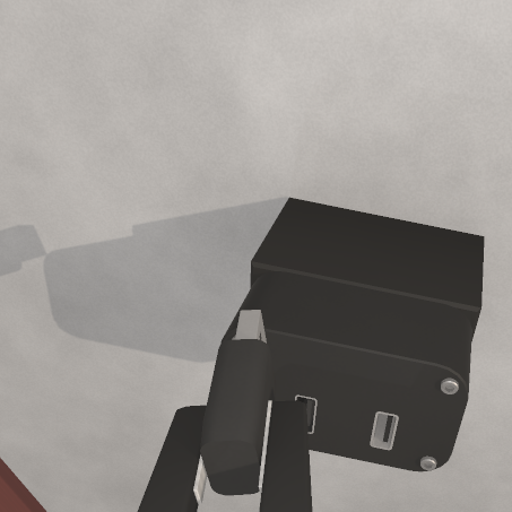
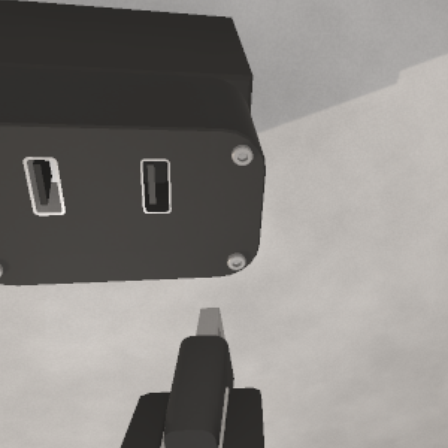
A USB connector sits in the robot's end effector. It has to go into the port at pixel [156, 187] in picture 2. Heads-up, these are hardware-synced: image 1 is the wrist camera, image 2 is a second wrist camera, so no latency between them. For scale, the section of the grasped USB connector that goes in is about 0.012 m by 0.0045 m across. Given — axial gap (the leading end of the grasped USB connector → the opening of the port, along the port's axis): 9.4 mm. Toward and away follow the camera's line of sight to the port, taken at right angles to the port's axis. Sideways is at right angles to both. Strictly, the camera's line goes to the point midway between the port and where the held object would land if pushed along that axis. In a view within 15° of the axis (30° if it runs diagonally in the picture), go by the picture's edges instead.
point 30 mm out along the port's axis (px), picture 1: [272, 507]
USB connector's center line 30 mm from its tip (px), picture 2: [198, 423]
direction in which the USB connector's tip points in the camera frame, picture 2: [-0.06, -0.63, 0.77]
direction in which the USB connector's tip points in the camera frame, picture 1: [-0.06, -0.63, 0.77]
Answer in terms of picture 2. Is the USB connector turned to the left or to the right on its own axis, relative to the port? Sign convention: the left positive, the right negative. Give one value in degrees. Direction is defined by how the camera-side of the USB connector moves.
9
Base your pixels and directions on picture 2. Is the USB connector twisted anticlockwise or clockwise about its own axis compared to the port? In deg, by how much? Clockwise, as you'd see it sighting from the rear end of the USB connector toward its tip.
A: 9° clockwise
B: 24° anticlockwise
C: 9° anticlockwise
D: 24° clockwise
C
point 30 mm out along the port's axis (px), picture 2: [162, 277]
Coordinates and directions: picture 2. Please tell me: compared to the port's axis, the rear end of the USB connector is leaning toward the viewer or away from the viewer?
toward
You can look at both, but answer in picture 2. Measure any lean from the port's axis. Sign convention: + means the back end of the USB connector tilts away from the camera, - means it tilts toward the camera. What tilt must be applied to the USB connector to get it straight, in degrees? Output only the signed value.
+3
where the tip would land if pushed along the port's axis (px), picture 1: [266, 306]
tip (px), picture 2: [213, 326]
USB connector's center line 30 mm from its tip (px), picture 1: [238, 434]
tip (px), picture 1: [254, 329]
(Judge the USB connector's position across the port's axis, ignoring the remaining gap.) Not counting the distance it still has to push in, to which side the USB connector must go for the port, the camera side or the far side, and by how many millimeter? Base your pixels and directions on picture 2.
To the camera side, 34.1 mm.
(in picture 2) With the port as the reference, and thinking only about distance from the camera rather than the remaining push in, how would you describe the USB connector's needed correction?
Closer to the camera
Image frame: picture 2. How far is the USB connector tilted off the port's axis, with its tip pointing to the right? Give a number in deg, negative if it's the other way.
11
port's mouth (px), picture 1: [304, 414]
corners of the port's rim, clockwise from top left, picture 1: [296, 395], [315, 399], [311, 432], [293, 429]
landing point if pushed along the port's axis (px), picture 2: [209, 300]
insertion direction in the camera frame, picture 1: [0.13, -0.57, 0.81]
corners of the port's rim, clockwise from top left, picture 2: [142, 160], [167, 161], [169, 211], [145, 211]
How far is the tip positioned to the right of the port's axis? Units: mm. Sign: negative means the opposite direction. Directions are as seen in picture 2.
9.0
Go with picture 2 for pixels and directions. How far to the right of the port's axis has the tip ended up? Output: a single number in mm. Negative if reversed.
9.0
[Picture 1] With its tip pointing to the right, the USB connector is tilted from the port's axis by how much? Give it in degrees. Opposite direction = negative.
-12
